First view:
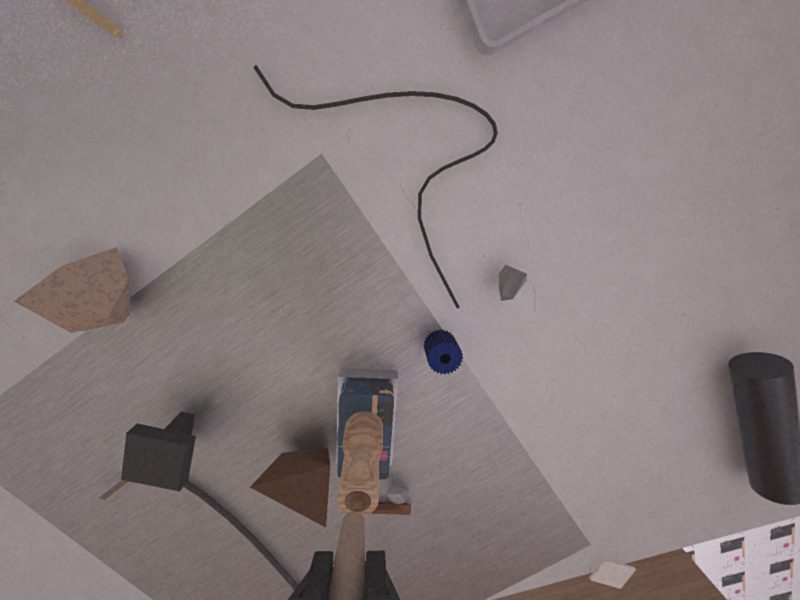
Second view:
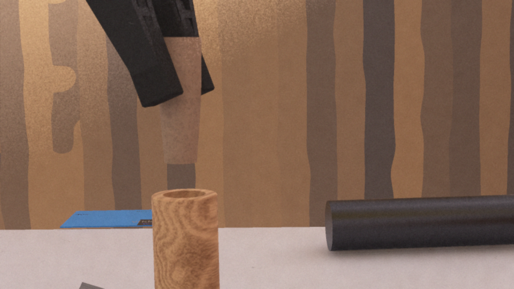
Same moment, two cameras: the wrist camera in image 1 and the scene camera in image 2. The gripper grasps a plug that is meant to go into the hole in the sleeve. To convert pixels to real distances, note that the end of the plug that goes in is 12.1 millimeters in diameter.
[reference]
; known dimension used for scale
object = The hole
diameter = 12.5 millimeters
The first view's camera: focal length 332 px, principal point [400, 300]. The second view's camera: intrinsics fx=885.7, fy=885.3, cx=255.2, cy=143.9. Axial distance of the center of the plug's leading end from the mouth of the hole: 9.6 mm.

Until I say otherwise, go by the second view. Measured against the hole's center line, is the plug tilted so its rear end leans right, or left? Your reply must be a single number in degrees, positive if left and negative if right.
-0.9

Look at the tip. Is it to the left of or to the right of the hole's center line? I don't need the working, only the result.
Left

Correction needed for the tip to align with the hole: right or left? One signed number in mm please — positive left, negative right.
-1

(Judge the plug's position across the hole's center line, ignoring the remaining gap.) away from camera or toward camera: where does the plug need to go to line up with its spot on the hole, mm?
away from camera, 1 mm

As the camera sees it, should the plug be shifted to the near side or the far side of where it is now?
the far side
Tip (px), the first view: [353, 520]
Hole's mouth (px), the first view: [357, 501]
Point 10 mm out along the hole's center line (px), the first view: [356, 521]
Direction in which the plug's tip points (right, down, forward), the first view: [-0.05, -0.29, 0.96]
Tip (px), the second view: [180, 161]
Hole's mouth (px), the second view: [184, 194]
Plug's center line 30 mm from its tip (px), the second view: [179, 57]
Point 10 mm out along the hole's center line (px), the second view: [183, 160]
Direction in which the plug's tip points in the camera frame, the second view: [0.00, 0.99, 0.12]
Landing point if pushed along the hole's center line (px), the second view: [181, 194]
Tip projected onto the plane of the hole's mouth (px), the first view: [355, 501]
